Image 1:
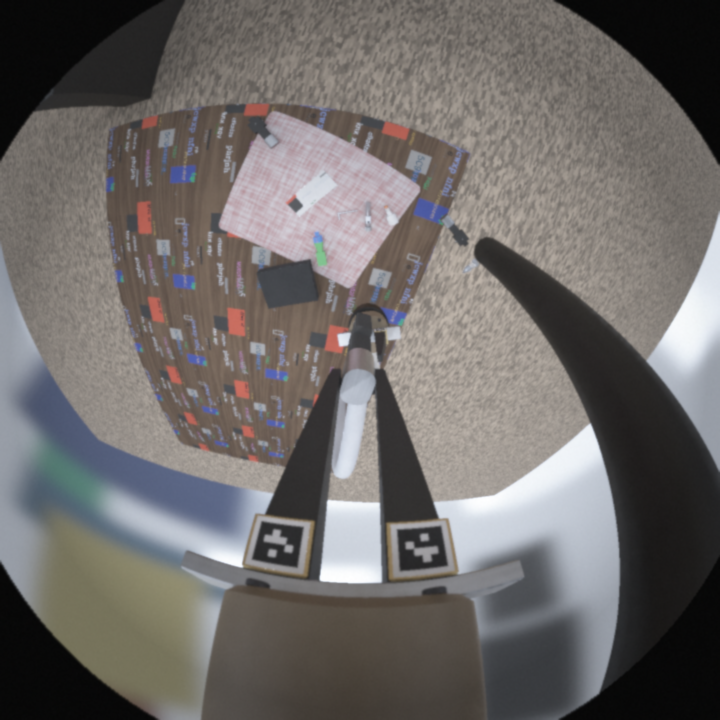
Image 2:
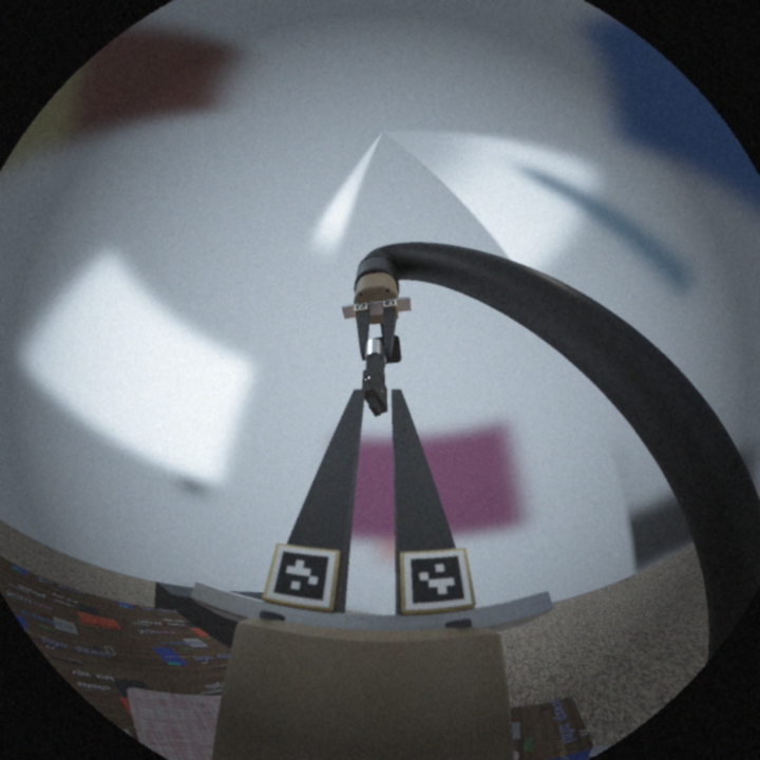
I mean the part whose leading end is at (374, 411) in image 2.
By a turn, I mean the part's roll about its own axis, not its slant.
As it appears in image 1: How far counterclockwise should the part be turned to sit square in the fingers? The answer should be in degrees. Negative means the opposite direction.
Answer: 16
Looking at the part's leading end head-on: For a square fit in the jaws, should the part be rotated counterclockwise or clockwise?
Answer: clockwise
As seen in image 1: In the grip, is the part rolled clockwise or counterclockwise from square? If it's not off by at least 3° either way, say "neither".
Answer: clockwise
